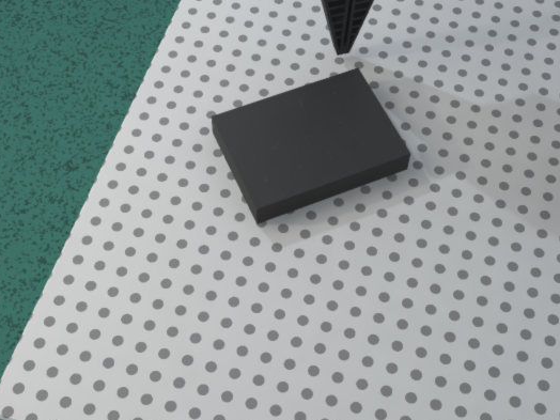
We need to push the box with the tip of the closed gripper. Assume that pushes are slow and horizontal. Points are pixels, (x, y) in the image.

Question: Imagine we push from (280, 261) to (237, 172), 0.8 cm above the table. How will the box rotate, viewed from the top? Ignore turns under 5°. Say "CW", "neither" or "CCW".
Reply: CW
